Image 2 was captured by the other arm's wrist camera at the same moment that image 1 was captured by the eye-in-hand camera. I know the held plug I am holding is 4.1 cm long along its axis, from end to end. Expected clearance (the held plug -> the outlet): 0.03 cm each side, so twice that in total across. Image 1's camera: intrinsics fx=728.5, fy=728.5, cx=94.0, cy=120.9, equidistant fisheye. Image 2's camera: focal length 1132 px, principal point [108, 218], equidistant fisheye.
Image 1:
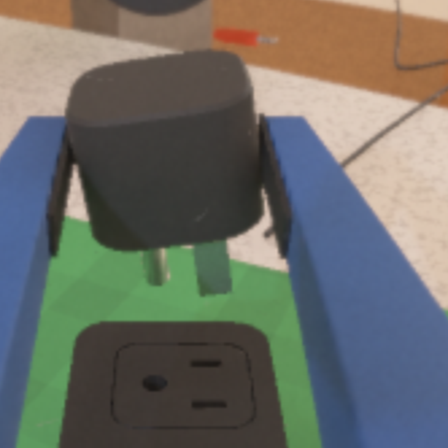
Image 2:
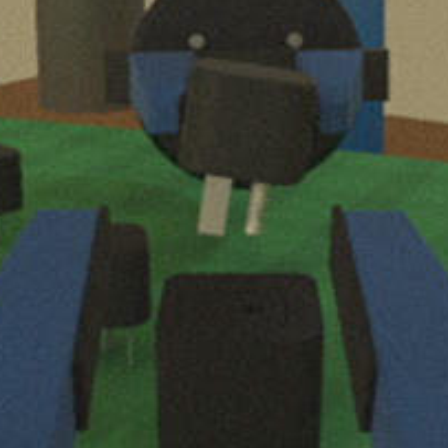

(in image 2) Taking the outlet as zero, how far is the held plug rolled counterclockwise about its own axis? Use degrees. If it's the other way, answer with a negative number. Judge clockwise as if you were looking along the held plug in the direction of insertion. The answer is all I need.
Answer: 0
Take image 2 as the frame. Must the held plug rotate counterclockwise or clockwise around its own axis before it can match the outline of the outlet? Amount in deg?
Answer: 0°
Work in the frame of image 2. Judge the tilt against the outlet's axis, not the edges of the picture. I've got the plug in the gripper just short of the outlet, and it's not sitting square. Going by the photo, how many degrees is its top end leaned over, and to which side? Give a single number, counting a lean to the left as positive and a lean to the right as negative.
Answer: -9°
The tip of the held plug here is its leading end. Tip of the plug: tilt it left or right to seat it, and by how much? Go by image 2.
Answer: Right by 9°
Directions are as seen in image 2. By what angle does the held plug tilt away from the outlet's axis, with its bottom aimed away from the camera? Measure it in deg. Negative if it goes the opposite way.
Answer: -2
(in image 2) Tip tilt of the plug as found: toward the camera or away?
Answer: As found, the tip is tilted 2° toward the camera.
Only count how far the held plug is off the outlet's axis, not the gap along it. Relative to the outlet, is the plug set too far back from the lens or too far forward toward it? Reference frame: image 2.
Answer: Too far forward toward the lens, 5.4 mm.
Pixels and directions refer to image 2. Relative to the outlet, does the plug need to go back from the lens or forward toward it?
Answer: Back from the lens, 5.4 mm.
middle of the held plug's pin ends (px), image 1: [187, 276]
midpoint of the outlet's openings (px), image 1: [182, 383]
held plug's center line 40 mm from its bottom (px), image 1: [158, 87]
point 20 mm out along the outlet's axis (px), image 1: [187, 307]
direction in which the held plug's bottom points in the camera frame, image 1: [0.19, 0.90, 0.40]
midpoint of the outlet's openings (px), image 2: [232, 309]
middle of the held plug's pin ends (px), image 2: [230, 231]
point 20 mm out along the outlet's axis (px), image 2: [231, 237]
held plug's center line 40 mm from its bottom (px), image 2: [254, 75]
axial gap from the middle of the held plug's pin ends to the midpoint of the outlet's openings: 23.5 mm
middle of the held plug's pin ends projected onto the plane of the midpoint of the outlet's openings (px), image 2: [231, 317]
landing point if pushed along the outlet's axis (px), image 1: [183, 366]
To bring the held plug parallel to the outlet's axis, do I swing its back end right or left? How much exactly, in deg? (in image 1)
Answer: right, 9°
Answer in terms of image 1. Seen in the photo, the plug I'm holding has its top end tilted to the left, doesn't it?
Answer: Yes
